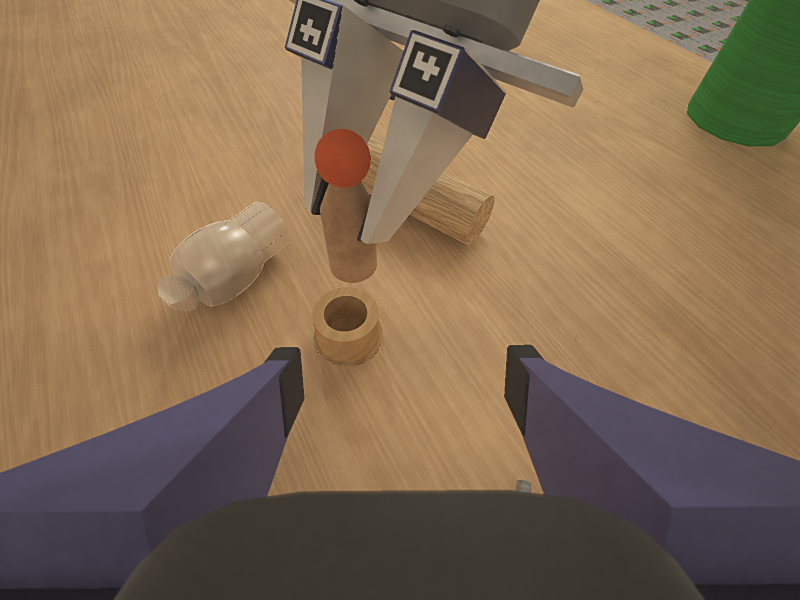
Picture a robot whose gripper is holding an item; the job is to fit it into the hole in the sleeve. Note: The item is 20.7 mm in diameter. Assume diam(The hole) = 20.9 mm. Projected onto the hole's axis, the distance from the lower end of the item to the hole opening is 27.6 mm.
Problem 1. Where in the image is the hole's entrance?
(345, 313)
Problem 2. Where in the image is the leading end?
(353, 264)
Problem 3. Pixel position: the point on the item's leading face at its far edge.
(351, 248)
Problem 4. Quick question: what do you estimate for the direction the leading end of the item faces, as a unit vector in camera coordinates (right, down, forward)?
[-0.03, 0.58, 0.82]
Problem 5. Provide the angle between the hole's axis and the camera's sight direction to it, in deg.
35°
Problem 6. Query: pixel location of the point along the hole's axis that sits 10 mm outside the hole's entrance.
(344, 300)
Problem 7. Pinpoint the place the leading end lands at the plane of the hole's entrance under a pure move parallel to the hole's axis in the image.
(356, 301)
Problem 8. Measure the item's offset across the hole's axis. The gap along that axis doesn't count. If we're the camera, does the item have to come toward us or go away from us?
toward us
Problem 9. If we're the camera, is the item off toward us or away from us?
away from us
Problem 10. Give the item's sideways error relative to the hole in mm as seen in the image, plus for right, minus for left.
+5.9 mm
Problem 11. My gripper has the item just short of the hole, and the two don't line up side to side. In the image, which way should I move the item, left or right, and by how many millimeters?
Left, 5.9 mm
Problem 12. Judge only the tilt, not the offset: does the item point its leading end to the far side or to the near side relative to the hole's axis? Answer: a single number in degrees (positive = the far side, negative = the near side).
1
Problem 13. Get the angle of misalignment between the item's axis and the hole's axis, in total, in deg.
1°
